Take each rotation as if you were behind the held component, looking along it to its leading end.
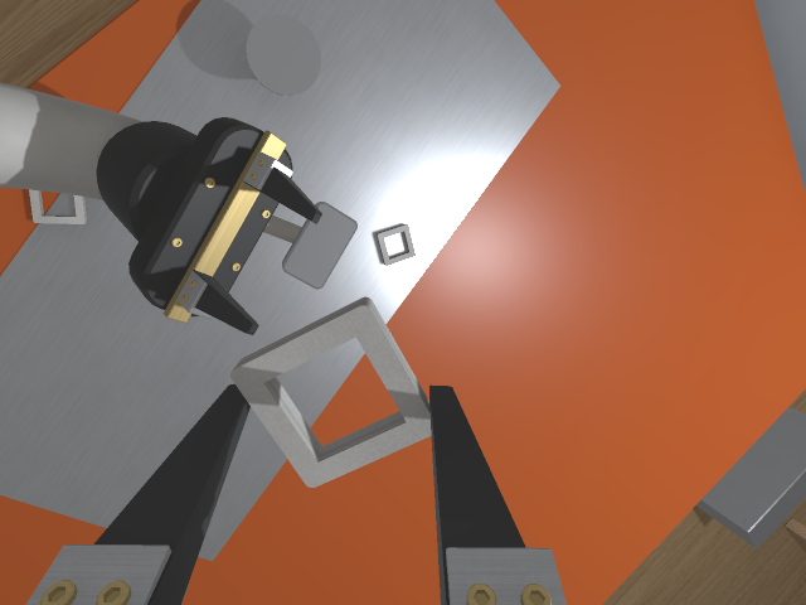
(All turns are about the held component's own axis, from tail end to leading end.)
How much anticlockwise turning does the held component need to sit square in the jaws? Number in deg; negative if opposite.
-28

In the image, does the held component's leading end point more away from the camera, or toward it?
Away

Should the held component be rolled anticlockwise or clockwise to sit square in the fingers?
Clockwise
